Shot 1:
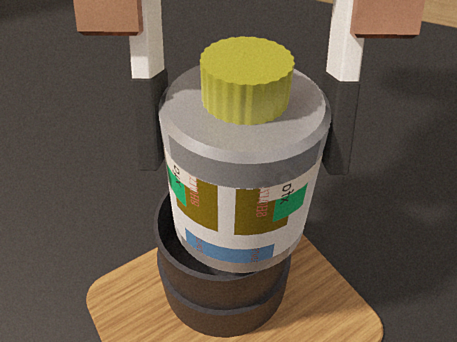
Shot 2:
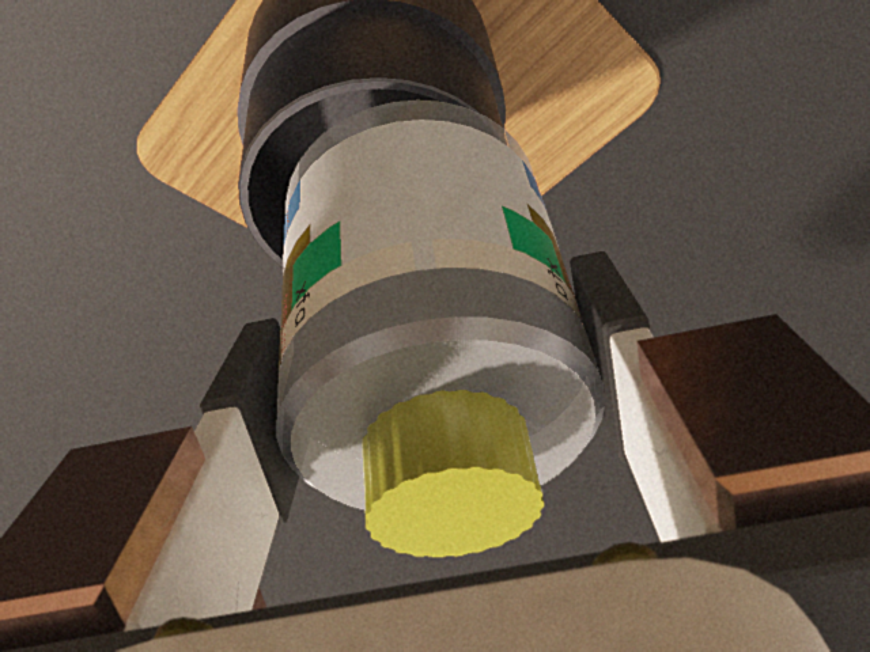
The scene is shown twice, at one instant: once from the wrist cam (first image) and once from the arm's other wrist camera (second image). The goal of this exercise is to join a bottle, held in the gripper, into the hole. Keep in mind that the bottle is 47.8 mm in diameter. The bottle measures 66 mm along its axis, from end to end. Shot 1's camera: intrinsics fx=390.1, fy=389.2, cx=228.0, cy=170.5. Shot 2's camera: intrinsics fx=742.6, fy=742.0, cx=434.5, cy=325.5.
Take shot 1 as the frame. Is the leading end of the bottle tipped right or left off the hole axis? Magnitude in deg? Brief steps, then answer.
Leading end at (238, 218)
50 mm back along its center line: (244, 111)
If it were straight, that would be at (240, 114)
The difference has a component of 4.2 px right
At about 3.54 px/mm, that's 4.2 / 3.54 = 1.2 mm
Its tail end leans asin(1.2 / 50) = 1° that way, so its leading end points left
=> 1° left

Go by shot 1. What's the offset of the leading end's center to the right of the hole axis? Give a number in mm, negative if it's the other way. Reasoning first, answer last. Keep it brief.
Leading end at (238, 218), hole at (222, 216)
Gap along the axis ≈ 1.0 mm
Pushed straight in, it lands at (238, 220)
Its miss has a component of 16.1 px right
Scale that way ≈ 2.64 px/mm
Offset = 16.1 / 2.64 = 6.1 mm
=> +6.1

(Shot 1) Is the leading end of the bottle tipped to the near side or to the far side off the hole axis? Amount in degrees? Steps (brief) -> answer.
If it were straight, the bottle would be seen about 36° from end-on
It's seen about 37° from end-on
Its tail end leans 37 - 36 = 1° to the far side, so its leading end points to the near side
=> 1° to the near side

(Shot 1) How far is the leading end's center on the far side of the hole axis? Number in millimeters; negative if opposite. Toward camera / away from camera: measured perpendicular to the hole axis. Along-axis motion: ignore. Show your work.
Shot 1: leading end at (238, 218), hole at (222, 216)
Shot 2: leading end at (412, 205), hole at (378, 202)
Let g be the gap along the axis, d the offset away from shot 1's camera, and s the offset to the right in shot 1
s ≈ 6.1 mm
In shot 1 it looks -1.1 mm out along the axis: 0.59 g + 0.81 d - 0.03 s = -1.1
In shot 2 it looks 0.9 mm out along the axis: 0.64 g - 0.74 d - 0.19 s = 0.9
Solving: g = 1.0 mm, d = -1.9 mm
=> -1.9
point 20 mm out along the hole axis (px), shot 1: (221, 181)
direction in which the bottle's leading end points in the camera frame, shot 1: [-0.01, 0.70, 0.72]
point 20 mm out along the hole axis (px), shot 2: (383, 276)
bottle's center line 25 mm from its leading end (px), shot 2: (424, 297)
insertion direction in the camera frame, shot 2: [-0.09, -0.76, 0.65]
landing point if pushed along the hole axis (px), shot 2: (411, 202)

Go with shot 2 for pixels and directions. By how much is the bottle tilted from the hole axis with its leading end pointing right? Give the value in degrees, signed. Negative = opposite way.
-1
